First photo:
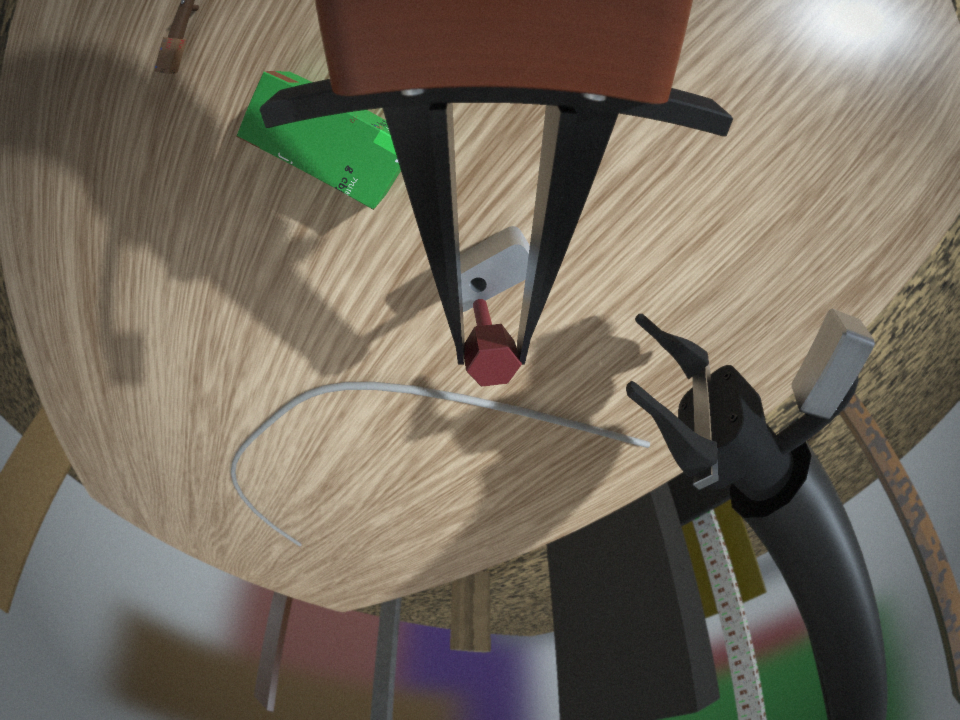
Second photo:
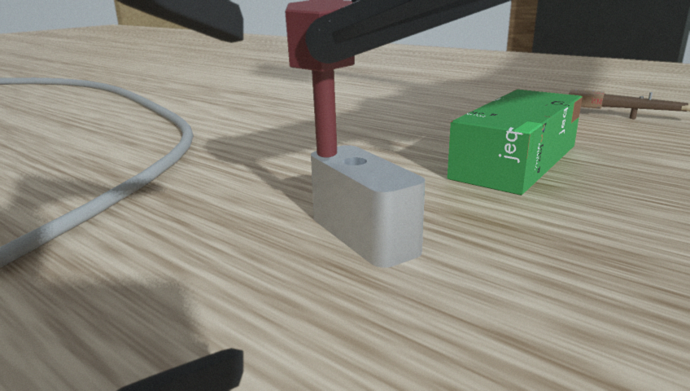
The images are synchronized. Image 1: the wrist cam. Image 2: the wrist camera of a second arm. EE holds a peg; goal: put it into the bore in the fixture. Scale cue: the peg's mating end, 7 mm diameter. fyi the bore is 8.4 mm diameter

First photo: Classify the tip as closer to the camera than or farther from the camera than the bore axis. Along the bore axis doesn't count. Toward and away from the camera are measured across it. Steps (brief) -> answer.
The first photo: tip at x=479, y=304, bore at x=478, y=284
The second photo: tip at x=327, y=153, bore at x=354, y=161
Let g be the gap along the axis, d the offset away from the first photo's camera, and s the offset to the right in the first photo
s ≈ 0.8 mm
In the first photo it looks 9.8 mm out along the axis: 0.48 g + 0.88 d = 9.8
In the second photo it looks 2.8 mm out along the axis: 0.94 g - 0.33 s = 2.8
Solving: g = 3.3 mm, d = 9.4 mm
Answer: Farther

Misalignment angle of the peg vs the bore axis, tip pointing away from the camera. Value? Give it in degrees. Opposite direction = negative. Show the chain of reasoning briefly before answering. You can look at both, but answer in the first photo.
Tip at x=479, y=304
30 mm back along its center line: x=488, y=340
If it were straight, that would be at x=479, y=340
The difference has a component of 0.3 px farther from the camera
At about 1.83 px/mm, that's 0.3 / 1.83 = 0.2 mm
Its rear end leans asin(0.2 / 30) = 0° that way
Answer: 0
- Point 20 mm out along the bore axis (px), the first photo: x=478, y=306
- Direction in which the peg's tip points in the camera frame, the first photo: [-0.12, -0.64, 0.75]
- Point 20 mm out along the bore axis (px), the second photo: x=354, y=103
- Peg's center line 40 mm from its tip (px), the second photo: x=321, y=33
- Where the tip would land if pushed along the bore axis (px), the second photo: x=327, y=162
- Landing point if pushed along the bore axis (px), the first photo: x=479, y=301
